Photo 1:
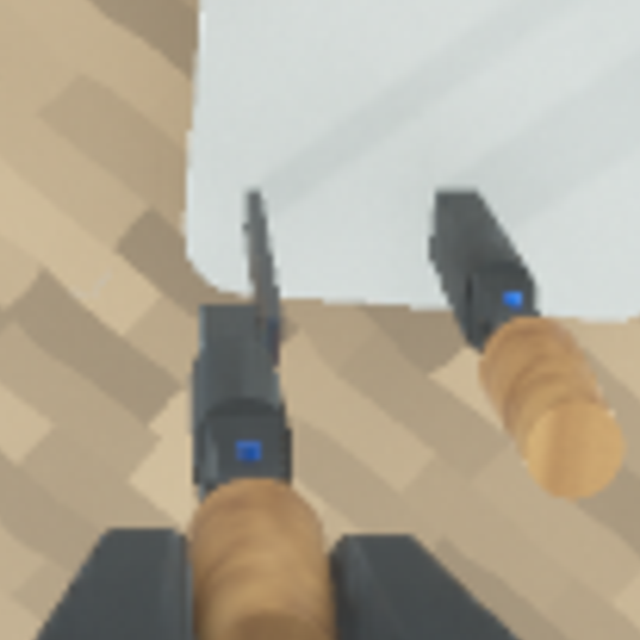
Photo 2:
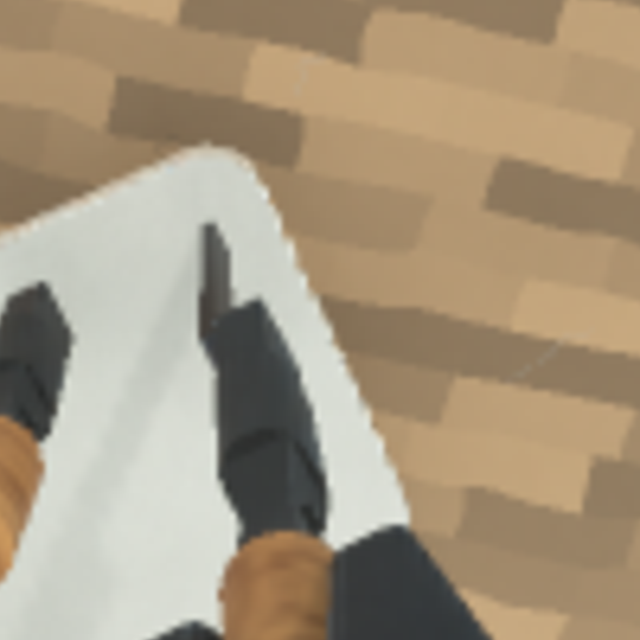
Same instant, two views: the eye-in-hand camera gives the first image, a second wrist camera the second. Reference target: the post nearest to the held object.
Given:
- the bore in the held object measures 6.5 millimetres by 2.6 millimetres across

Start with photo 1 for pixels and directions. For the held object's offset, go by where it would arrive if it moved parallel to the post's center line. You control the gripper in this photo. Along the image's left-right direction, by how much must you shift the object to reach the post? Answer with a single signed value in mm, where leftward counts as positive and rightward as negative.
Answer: -5.2 mm

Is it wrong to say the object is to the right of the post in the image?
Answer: Yes

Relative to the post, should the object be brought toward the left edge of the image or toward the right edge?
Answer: It should be brought toward the right edge.

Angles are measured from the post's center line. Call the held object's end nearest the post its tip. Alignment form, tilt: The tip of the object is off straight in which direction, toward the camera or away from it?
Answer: The tip is off straight by 3° away from the camera.

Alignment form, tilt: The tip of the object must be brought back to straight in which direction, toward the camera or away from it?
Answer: The tip must be brought back 3° toward the camera.
